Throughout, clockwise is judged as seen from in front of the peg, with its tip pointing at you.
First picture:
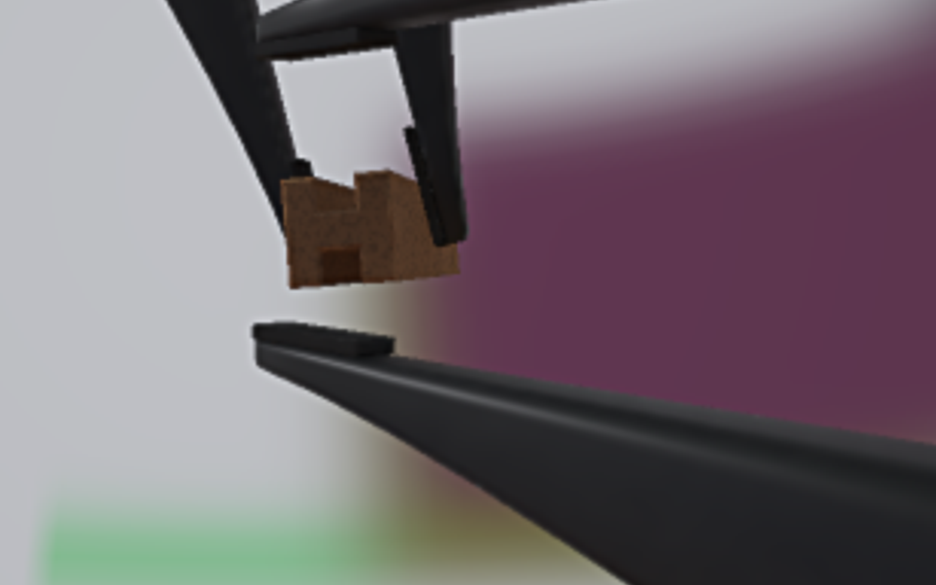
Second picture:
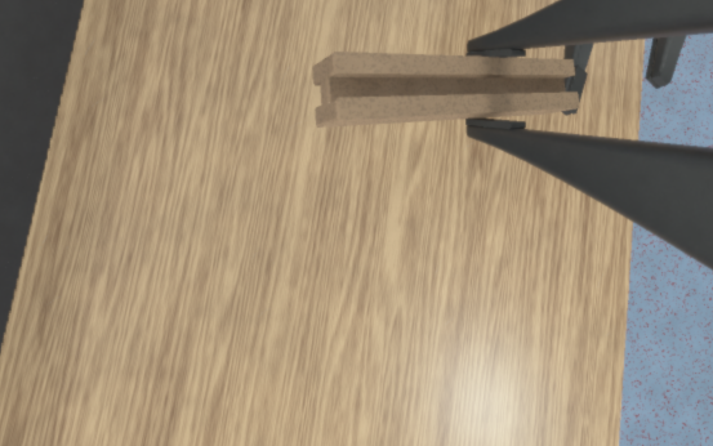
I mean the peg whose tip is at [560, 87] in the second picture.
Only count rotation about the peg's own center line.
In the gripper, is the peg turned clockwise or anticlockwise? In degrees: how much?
10° clockwise

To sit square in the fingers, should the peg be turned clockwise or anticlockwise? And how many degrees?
10° anticlockwise
